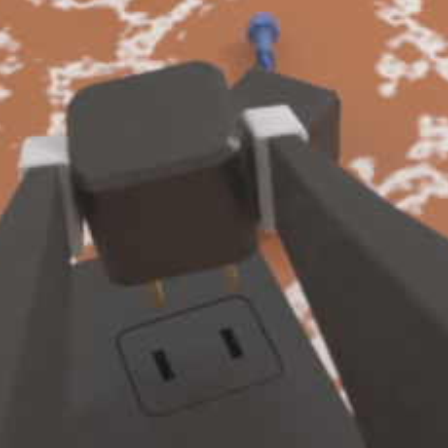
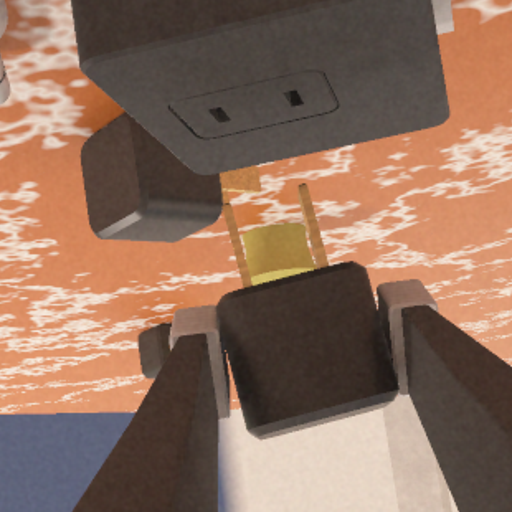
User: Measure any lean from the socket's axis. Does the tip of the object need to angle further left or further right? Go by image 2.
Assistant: Further right
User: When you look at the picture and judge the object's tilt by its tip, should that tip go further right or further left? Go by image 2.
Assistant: The tip should go further right.
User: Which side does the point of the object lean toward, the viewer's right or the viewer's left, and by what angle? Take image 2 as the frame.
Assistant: The viewer's left, 6°
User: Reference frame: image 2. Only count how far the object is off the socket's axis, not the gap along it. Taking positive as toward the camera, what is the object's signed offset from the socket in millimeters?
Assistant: -1 mm
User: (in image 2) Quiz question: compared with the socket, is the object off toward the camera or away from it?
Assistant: Away from it
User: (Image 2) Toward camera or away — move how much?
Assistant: 1 mm toward the camera.
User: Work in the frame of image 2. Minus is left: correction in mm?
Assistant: 1 mm
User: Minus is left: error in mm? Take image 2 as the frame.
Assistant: -1 mm
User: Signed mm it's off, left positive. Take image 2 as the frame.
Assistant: 1 mm
